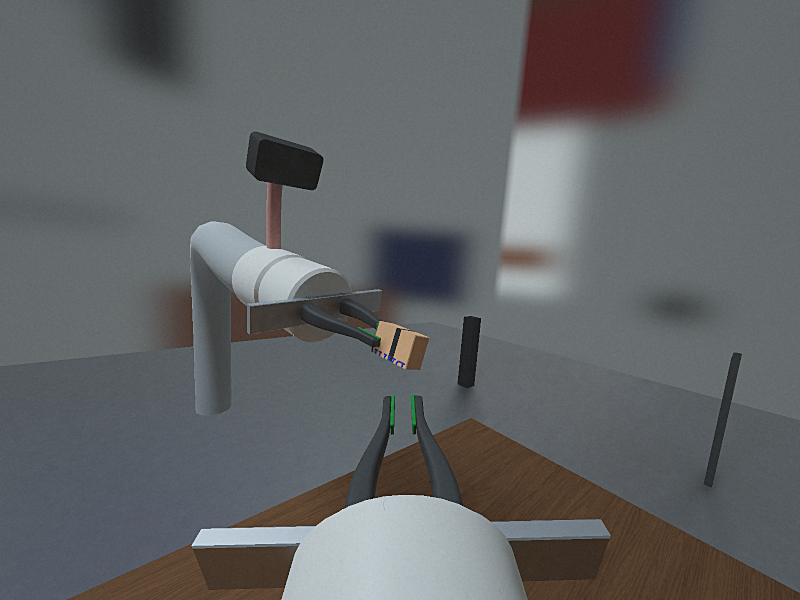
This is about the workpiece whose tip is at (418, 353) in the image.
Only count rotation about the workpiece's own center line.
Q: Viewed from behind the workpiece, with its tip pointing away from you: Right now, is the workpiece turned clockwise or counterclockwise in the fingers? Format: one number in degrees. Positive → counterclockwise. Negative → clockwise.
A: 16.8
